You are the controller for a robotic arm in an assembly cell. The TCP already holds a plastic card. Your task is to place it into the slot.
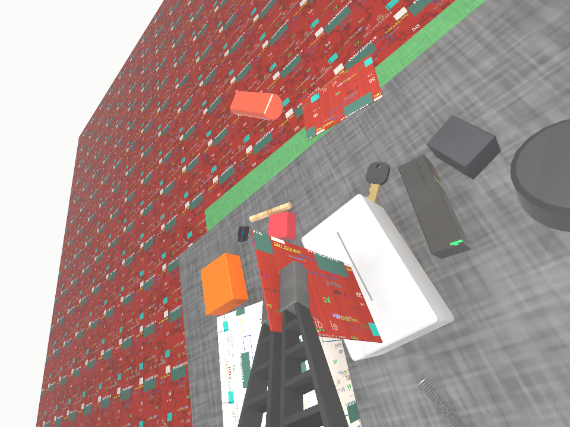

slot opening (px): (353, 264)
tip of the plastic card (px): (364, 300)
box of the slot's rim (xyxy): [337, 233, 372, 299]
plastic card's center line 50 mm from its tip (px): (311, 287)
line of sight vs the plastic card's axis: 34°
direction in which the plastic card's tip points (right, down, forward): [0.73, 0.32, 0.61]
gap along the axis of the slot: 4.0 mm
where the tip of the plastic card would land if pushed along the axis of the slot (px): (367, 300)
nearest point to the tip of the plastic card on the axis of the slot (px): (350, 263)

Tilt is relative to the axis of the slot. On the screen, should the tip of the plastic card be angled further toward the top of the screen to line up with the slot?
Yes

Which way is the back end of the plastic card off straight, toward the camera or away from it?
Away from the camera, by 7°.

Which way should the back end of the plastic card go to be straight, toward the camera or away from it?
Toward the camera, by 7°.

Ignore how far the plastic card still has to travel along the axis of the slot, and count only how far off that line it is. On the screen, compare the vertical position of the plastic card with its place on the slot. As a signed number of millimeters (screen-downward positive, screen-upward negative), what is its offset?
+22.4 mm

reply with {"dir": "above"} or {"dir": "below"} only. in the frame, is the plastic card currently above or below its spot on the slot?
{"dir": "below"}

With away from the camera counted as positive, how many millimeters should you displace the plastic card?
12.9 mm
